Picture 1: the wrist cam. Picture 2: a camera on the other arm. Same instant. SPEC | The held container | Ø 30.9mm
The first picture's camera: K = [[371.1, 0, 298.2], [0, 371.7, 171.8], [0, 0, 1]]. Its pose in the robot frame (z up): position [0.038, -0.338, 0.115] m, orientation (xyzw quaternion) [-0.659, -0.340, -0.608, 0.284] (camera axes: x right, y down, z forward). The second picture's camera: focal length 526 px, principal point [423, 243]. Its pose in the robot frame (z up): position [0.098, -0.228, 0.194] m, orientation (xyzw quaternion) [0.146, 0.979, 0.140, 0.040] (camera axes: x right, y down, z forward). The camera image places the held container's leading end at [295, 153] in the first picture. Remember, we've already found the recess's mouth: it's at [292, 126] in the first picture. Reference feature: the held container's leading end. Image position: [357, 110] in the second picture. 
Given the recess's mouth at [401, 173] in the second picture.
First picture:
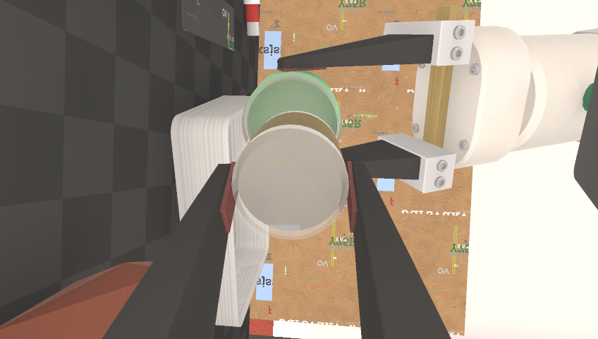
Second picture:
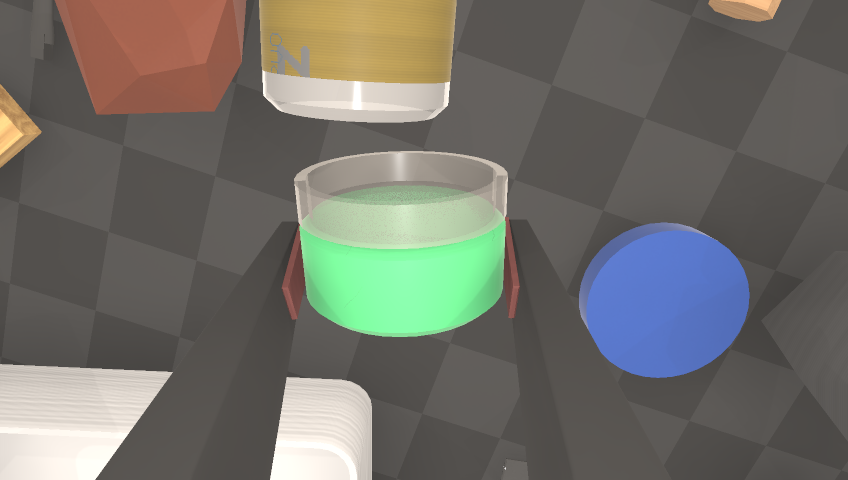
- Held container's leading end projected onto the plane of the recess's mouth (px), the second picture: [361, 175]
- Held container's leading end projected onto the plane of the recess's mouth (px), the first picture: [296, 144]
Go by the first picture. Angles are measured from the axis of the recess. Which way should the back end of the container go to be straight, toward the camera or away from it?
Away from the camera, by 4°.
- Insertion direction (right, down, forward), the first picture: [0.01, -0.36, 0.93]
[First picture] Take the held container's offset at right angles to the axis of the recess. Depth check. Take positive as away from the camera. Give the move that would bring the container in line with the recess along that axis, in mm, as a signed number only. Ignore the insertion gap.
-7
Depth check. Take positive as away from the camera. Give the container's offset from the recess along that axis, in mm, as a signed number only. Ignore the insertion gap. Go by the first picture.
+7
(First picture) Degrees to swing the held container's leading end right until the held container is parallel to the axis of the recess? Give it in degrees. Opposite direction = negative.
-2
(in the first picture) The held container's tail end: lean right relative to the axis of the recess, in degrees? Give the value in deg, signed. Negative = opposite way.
-2
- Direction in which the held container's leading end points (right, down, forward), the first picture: [0.03, -0.28, 0.96]
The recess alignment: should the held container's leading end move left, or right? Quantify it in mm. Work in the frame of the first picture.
2 mm left
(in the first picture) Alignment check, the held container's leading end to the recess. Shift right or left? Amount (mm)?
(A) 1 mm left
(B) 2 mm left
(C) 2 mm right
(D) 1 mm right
B
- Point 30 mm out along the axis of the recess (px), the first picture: [289, 149]
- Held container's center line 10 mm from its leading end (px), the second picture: [358, 48]
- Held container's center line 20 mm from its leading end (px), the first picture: [293, 168]
